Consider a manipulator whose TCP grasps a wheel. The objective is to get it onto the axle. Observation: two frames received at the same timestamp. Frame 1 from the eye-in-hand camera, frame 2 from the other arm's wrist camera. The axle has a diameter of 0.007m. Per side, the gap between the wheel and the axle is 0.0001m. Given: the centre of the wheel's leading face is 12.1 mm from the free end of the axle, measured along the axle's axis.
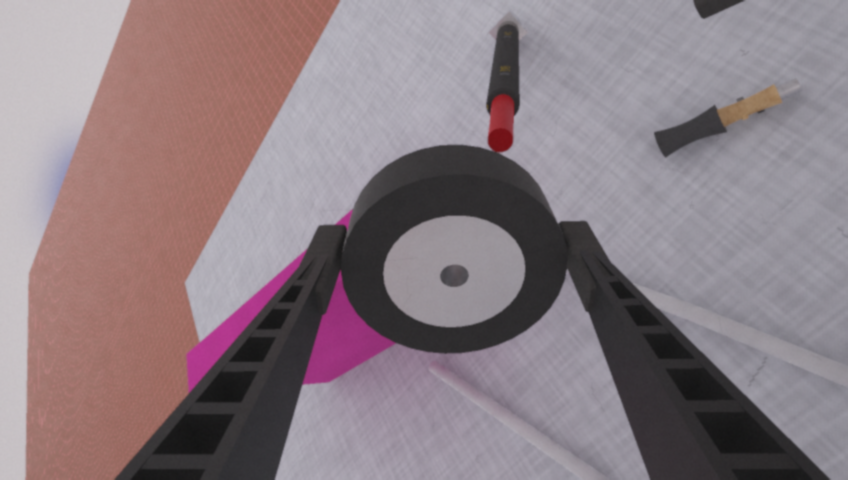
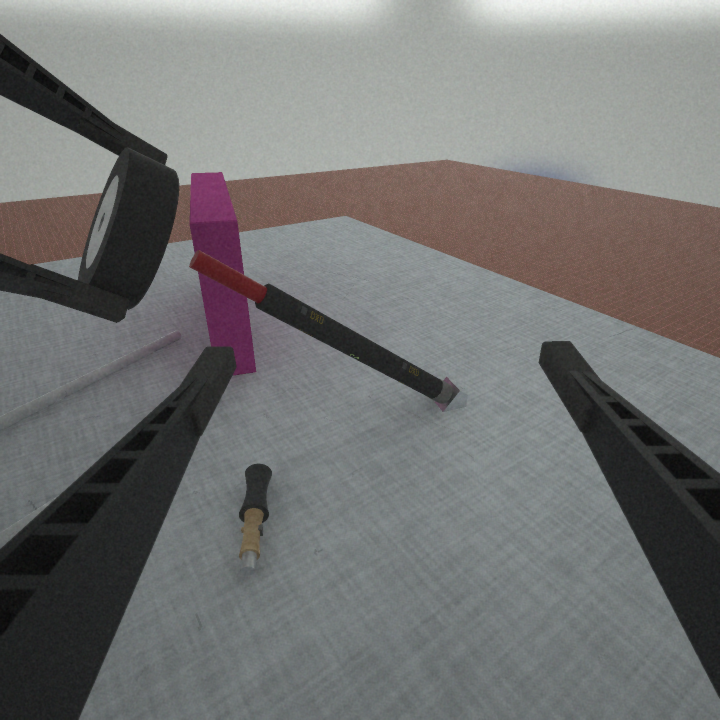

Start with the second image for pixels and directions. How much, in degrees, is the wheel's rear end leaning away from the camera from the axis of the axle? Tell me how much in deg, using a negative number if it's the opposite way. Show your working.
If it were straight, the wheel would be seen about 84° from end-on
It's seen about 79° from end-on
Its rear end leans 84 - 79 = 5° towards the camera, so its leading end points away from the camera
Answer: -5

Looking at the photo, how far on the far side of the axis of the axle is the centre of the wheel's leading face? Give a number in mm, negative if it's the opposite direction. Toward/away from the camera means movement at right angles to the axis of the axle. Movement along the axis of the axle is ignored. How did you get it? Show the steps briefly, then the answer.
The second image: leading end at (150, 240), axle at (194, 258)
The first image: leading end at (450, 237), axle at (500, 140)
Let g be the gap along the axis, d the offset away from the second image's camera, and s the offset downward in the second image
s ≈ 1.7 mm
In the second image it looks 16.8 mm out along the axis: 0.98 g + 0.18 d = 16.8
In the first image it looks 27.2 mm out along the axis: 0.39 g + 0.8 d + 0.46 s = 27.2
Solving: g = 12.2 mm, d = 27.1 mm
Answer: 27.1

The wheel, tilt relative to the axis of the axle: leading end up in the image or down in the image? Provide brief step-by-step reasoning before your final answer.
Leading end at (150, 240)
10 mm back along its center line: (122, 230)
If it were straight, that would be at (124, 226)
The difference has a component of 3.8 px down in the image
At about 2.67 px/mm, that's 3.8 / 2.67 = 1.4 mm
Its rear end leans asin(1.4 / 10) = 8° that way, so its leading end points up in the image
Answer: up
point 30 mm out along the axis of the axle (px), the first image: (496, 195)
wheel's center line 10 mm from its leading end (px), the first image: (452, 258)
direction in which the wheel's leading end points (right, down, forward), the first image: [-0.02, -0.56, 0.83]
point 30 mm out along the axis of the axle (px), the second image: (105, 210)
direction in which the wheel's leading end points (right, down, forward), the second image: [0.75, 0.23, 0.62]
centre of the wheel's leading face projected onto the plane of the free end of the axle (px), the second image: (180, 256)
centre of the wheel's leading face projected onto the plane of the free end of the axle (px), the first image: (454, 214)

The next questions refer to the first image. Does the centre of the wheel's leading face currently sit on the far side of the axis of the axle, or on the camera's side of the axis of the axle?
far side
